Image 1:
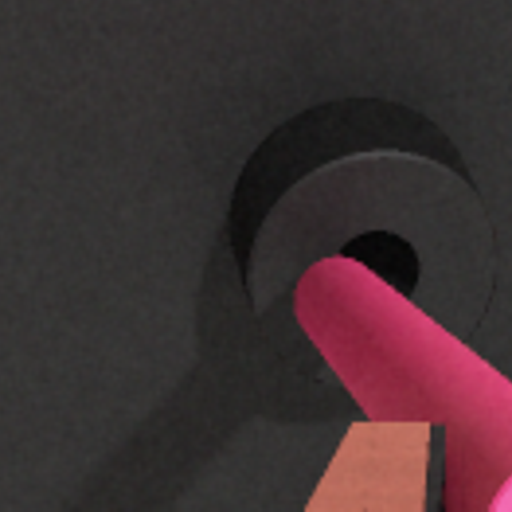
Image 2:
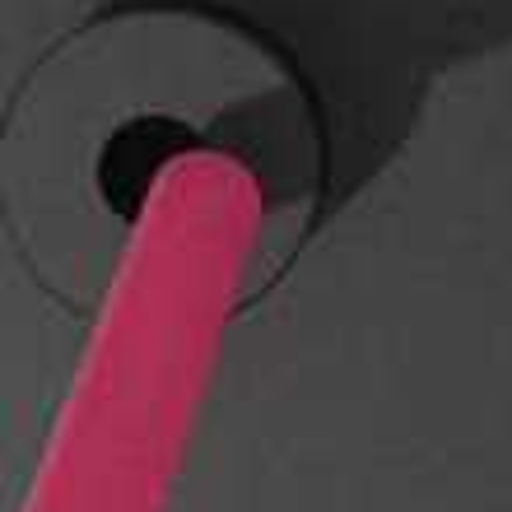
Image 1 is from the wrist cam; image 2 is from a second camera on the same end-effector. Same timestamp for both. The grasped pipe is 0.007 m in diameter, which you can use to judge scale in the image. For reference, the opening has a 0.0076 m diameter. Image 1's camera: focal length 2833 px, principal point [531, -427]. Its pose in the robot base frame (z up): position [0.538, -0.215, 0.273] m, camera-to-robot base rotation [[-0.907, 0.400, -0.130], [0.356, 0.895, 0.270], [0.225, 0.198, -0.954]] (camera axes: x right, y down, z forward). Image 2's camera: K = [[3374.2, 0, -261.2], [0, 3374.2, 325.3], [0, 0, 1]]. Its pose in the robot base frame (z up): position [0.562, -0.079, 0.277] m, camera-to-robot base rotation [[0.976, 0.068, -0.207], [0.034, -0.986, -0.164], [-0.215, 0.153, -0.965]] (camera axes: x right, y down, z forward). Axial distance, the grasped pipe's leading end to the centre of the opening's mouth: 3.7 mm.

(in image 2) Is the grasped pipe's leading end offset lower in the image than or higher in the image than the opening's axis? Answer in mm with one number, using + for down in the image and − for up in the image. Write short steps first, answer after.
Tip at [205, 200], opening at [155, 172]
Gap along the axis ≈ 3.7 mm
Pushed straight in, it lands at [210, 193]
Its miss has a component of 19.4 px down in the image
Scale that way ≈ 15.26 px/mm
Offset = 19.4 / 15.26 = 1.3 mm
Answer: 1.3
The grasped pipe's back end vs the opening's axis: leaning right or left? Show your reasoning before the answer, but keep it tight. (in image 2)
Tip at [205, 200]
30 mm back along its center line: [116, 445]
If it were straight, that would be at [161, 263]
The difference has a component of 45.4 px left
At about 17.87 px/mm, that's 45.4 / 17.87 = 2.5 mm
Its back end leans asin(2.5 / 30) = 5° that way, so its tip points right
Answer: left
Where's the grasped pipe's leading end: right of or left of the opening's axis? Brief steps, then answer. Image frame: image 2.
Tip at [205, 200], opening at [155, 172]
Gap along the axis ≈ 3.7 mm
Pushed straight in, it lands at [210, 193]
Its miss has a component of 55.2 px right
Scale that way ≈ 15.41 px/mm
Offset = 55.2 / 15.41 = 3.6 mm
Answer: right
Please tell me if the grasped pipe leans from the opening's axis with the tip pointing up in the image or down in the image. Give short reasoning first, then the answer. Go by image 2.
Tip at [205, 200]
30 mm back along its center line: [116, 445]
If it were straight, that would be at [161, 263]
The difference has a component of 189.5 px down in the image
At about 17.59 px/mm, that's 189.5 / 17.59 = 10.8 mm
Its back end leans asin(10.8 / 30) = 21° that way, so its tip points up in the image
Answer: up
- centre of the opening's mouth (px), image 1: [375, 273]
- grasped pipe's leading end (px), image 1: [337, 300]
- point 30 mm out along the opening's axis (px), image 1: [445, 451]
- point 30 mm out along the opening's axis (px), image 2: [104, 230]
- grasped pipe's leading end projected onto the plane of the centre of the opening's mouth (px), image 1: [330, 280]
